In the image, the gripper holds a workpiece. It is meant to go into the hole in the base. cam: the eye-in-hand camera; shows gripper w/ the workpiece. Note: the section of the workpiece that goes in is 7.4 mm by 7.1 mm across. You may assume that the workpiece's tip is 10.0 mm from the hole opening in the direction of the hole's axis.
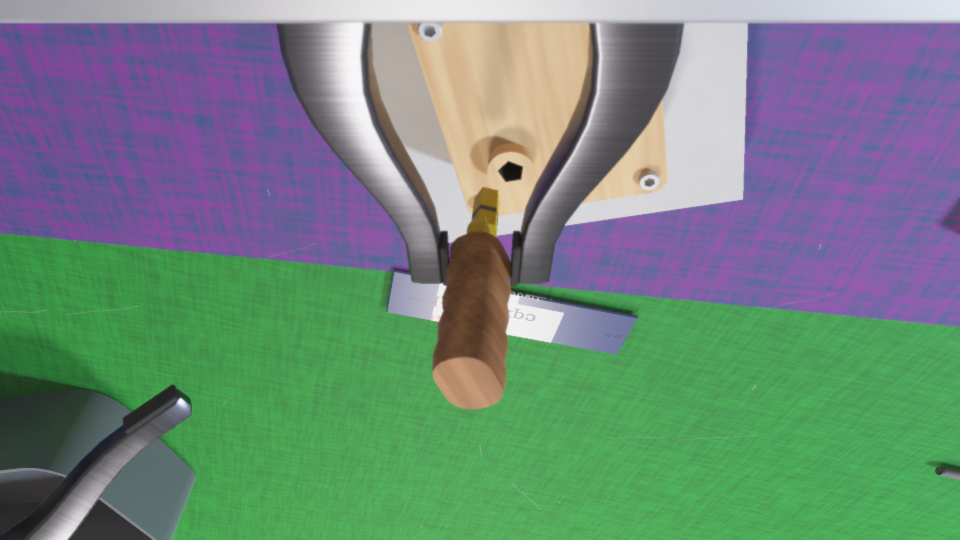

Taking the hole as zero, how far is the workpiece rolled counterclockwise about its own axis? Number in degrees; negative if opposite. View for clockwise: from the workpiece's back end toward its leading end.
9
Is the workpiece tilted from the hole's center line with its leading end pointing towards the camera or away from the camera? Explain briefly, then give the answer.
If it were straight, the workpiece would be seen about 38° from end-on
It's seen about 35° from end-on
Its back end leans 38 - 35 = 3° towards the camera, so its leading end points away from the camera
Answer: away
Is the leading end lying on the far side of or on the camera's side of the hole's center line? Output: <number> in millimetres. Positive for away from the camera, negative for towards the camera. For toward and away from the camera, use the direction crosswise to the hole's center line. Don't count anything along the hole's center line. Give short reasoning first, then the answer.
Leading end at (487, 196), hole at (511, 172)
Gap along the axis ≈ 10.0 mm
Pushed straight in, it lands at (489, 176)
Its miss has a component of 5.2 px away from the camera
Scale that way ≈ 2.78 px/mm
Offset = 5.2 / 2.78 = 1.9 mm
Answer: 1.9
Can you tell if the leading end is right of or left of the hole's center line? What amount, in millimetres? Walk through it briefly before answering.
Leading end at (487, 196), hole at (511, 172)
Gap along the axis ≈ 10.0 mm
Pushed straight in, it lands at (489, 176)
Its miss has a component of 21.3 px left
Scale that way ≈ 3.4 px/mm
Offset = 21.3 / 3.4 = 6.3 mm
Answer: left, 6.3 mm
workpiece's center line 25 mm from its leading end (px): (482, 252)
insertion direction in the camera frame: [0.06, -0.69, 0.72]
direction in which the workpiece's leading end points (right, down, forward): [0.07, -0.65, 0.75]
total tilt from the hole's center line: 3°
